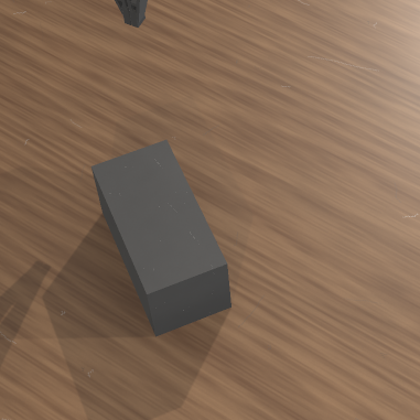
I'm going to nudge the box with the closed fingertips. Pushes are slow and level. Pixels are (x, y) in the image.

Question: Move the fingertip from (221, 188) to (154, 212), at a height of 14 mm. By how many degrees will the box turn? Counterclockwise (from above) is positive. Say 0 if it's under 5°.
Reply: 28
